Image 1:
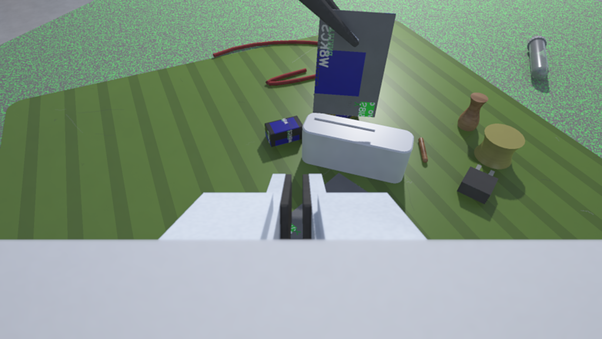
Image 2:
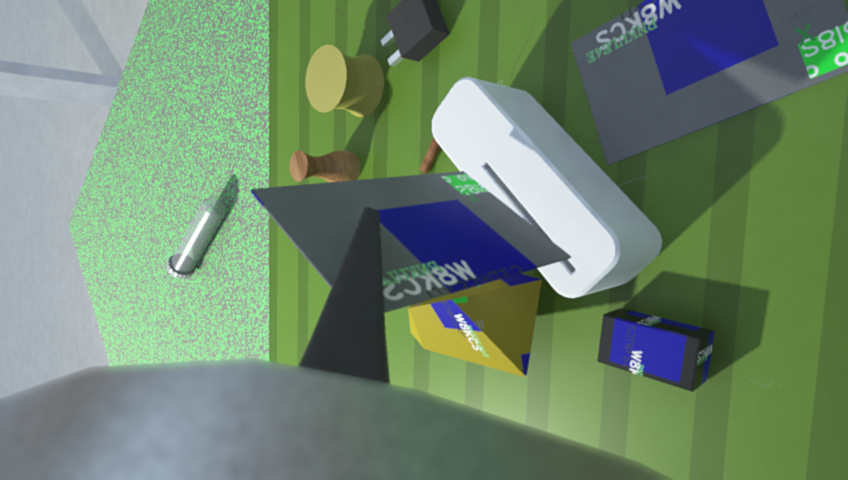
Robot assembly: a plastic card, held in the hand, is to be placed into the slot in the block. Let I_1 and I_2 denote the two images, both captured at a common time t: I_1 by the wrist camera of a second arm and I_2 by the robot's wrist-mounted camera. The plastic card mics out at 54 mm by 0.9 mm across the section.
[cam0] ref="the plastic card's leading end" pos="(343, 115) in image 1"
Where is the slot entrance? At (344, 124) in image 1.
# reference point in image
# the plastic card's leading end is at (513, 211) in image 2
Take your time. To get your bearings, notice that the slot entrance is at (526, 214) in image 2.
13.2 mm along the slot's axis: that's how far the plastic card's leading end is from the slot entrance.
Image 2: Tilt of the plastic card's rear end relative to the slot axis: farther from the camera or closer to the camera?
Farther
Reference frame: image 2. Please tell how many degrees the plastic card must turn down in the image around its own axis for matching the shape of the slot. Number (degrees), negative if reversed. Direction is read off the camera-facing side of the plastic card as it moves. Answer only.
13
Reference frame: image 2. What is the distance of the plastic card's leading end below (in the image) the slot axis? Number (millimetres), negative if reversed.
-1.3
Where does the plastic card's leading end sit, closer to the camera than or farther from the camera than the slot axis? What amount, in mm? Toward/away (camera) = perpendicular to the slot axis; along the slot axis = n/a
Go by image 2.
3.1 mm closer
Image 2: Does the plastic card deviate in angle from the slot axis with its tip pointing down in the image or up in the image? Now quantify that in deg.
5° up
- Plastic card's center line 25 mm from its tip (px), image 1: (347, 88)
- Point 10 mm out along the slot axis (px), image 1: (345, 115)
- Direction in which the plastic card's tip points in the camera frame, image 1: [-0.04, 0.76, 0.65]
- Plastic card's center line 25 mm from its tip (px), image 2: (465, 219)
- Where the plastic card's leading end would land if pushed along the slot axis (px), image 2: (533, 210)
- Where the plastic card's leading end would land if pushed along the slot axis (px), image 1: (342, 126)
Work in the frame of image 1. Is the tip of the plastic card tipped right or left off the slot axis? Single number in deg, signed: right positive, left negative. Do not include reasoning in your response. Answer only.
-1
